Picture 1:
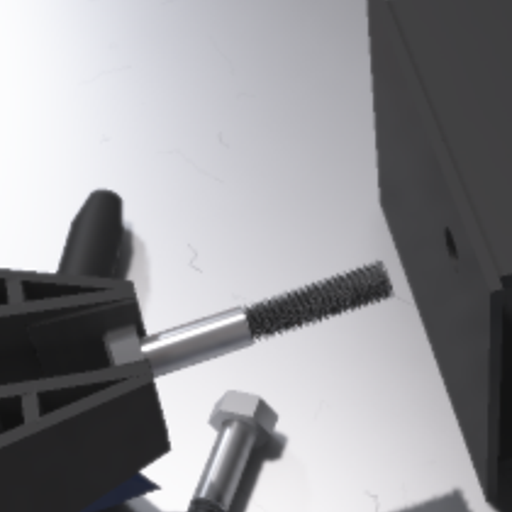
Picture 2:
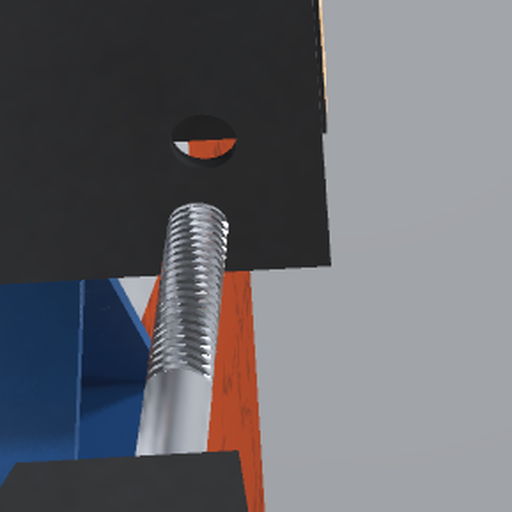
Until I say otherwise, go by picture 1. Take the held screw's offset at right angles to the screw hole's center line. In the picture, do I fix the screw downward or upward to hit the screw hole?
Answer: Fix it upward in the picture.

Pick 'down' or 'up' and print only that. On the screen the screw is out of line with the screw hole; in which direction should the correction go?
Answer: up

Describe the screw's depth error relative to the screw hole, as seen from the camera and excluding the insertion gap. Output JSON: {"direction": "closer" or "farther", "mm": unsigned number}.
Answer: {"direction": "closer", "mm": 1.2}

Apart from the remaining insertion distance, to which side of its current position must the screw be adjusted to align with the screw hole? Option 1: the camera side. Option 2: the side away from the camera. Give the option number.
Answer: 2

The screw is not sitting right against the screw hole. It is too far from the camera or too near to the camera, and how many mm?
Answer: Too near to the camera, by 1.2 mm.

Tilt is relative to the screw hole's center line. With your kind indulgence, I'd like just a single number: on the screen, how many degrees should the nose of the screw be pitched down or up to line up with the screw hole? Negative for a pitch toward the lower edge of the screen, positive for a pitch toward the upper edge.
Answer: -5°

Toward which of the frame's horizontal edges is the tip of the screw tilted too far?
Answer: Toward the top edge

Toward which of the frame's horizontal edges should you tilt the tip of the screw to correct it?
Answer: Toward the bottom edge
